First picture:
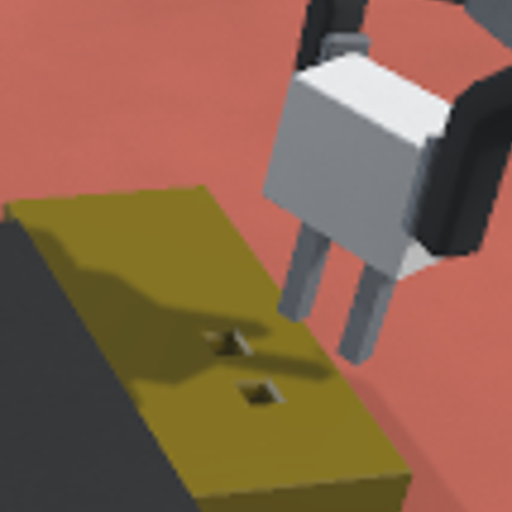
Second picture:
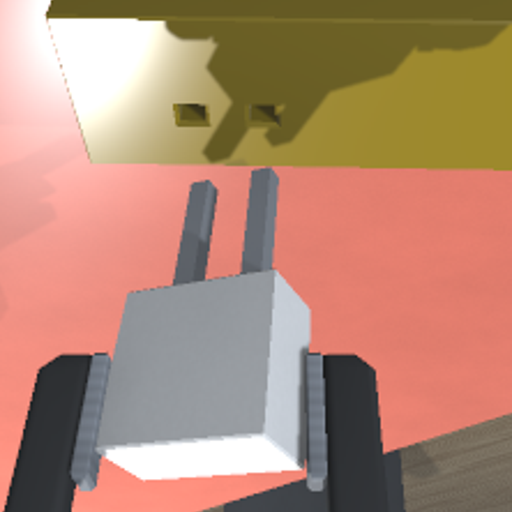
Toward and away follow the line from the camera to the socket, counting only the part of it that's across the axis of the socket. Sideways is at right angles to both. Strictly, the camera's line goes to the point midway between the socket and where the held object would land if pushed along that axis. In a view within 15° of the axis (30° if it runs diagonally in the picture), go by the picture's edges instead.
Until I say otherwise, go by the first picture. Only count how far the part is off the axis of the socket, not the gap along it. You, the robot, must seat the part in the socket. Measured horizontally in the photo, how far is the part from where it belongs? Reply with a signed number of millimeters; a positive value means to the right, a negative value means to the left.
+10.2 mm

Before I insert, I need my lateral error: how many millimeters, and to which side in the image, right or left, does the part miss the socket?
10.2 mm, right

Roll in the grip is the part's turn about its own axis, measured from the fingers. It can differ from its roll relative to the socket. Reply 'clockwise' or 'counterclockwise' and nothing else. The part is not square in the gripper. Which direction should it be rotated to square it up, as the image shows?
clockwise

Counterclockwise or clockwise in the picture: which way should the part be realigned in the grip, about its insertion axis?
clockwise

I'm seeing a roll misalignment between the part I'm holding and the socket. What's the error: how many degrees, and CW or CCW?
24° CCW

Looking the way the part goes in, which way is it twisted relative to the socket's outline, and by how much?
Counterclockwise, 24°

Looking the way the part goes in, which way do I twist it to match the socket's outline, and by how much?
Clockwise, 24°

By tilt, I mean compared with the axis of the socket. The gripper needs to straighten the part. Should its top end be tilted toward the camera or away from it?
away

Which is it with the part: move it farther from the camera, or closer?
Move it closer to the camera, 7.5 mm.

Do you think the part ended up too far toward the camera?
No

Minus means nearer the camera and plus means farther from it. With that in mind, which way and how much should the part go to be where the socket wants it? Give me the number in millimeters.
-7.5 mm
